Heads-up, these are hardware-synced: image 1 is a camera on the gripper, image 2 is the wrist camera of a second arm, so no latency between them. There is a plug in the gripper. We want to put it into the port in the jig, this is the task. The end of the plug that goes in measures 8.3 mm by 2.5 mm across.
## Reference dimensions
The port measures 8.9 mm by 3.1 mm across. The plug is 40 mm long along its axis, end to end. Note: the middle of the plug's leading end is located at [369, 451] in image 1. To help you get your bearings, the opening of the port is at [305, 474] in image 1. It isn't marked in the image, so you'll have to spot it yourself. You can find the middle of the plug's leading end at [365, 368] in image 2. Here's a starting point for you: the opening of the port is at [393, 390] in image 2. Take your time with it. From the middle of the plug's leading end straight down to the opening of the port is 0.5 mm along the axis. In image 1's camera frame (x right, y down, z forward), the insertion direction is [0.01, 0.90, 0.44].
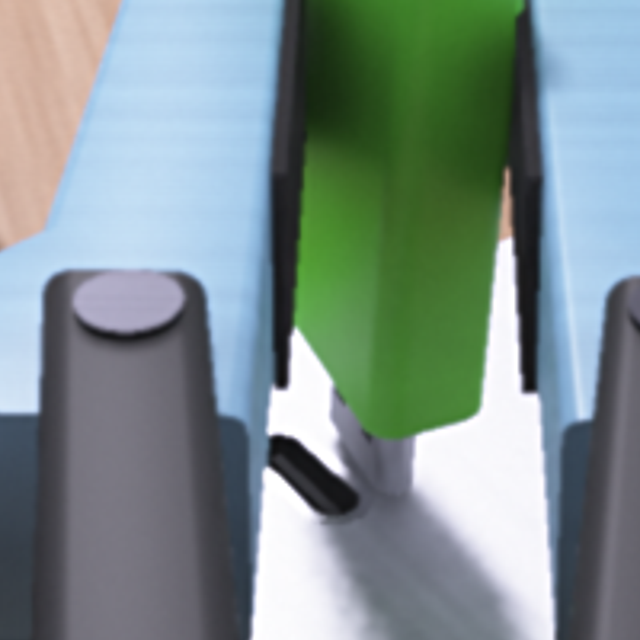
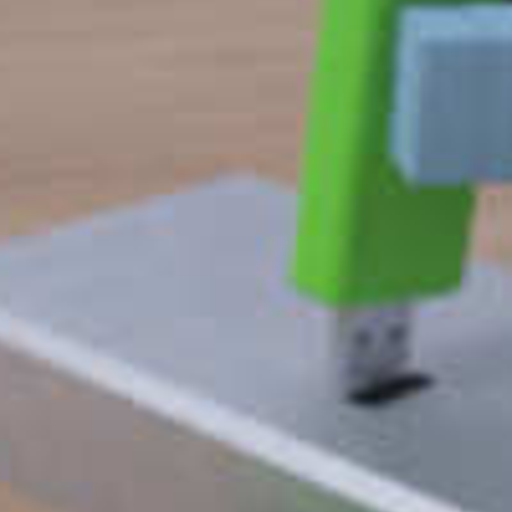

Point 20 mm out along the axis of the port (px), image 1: [301, 177]
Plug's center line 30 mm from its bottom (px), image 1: [403, 15]
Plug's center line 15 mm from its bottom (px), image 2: [387, 197]
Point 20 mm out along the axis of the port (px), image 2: [411, 163]
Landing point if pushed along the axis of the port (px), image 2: [365, 373]
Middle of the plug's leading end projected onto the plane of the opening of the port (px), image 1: [369, 458]
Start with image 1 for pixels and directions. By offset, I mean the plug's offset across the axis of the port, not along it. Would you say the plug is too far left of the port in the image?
No
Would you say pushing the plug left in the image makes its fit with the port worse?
No
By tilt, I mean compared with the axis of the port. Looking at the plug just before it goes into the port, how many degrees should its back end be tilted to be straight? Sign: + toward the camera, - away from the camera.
-4.1°
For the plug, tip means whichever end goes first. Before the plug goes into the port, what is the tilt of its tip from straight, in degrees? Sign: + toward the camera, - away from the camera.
-4.1°
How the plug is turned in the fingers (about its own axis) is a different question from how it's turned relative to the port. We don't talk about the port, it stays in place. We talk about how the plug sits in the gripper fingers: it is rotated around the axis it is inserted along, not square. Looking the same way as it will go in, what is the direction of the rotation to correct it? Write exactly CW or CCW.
CW
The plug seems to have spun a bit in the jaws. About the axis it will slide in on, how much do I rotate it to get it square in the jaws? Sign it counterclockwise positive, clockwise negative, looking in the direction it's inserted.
-25.9°
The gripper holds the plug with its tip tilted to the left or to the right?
The tip is tilted to the left.
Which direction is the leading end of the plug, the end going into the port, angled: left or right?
left
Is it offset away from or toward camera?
Away
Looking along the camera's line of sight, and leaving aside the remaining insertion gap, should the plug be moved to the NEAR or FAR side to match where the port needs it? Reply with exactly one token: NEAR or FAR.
NEAR
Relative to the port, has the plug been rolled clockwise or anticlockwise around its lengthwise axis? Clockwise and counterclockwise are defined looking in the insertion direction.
Clockwise
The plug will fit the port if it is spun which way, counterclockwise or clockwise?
counterclockwise
